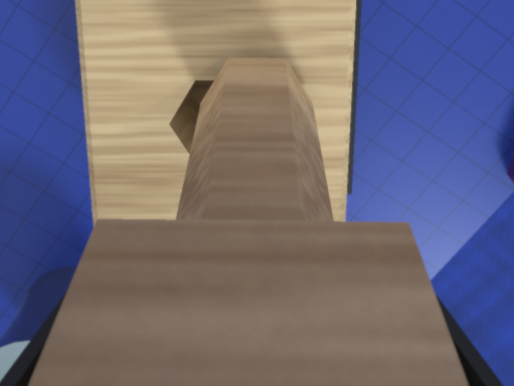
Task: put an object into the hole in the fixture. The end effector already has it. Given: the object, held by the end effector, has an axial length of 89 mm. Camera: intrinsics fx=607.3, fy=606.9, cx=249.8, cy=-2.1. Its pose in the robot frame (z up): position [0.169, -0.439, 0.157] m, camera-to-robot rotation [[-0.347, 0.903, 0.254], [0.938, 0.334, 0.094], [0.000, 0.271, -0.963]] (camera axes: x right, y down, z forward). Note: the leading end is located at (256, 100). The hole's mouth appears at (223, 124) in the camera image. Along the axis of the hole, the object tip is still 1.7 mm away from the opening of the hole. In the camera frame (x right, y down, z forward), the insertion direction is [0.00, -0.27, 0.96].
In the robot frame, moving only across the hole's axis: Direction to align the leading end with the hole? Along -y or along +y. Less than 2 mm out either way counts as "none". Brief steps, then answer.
Move right ≈ -6.9 mm, along [-0.31, 0.95, 0.00]
Move to the far side ≈ 6.6 mm, along [0.95, 0.31, 0.00]
y: -6.9 × 0.95 + 6.6 × 0.31 = -4.5 mm
So: -y
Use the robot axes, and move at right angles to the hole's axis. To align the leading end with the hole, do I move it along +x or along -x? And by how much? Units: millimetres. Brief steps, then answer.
Move right ≈ -6.9 mm, along [-0.31, 0.95, 0.00]
Move to the far side ≈ 6.6 mm, along [0.95, 0.31, 0.00]
x: -6.9 × -0.31 + 6.6 × 0.95 = 8.4 mm
So: 8.4 mm +x
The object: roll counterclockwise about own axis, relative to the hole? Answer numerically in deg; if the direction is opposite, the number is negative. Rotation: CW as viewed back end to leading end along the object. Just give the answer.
0
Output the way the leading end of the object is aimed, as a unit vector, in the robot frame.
[-0.02, 0.01, -1.00]
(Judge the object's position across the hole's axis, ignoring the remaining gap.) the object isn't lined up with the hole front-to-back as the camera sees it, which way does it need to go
back, away from the camera
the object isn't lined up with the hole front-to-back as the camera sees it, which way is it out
forward, toward the camera
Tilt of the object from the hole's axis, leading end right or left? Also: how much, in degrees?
1° right
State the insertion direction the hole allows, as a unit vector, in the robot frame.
[0.00, 0.00, -1.00]
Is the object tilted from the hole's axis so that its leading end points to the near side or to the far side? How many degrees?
1° to the near side
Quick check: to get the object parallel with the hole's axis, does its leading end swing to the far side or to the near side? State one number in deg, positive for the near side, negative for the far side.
-1
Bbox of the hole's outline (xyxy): [172, 80, 275, 166]
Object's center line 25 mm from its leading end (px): (255, 164)
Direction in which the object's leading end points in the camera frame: [0.02, -0.28, 0.96]
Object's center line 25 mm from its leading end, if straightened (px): (258, 163)
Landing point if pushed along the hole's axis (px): (256, 97)
